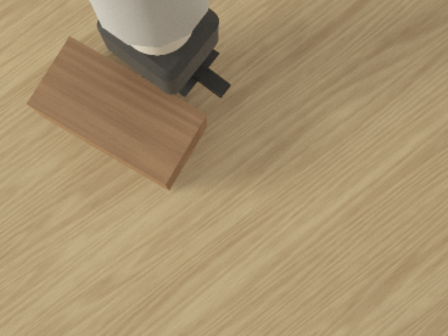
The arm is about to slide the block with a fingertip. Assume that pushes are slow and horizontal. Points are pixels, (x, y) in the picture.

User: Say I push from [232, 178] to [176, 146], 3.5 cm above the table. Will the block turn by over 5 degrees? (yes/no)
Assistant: no
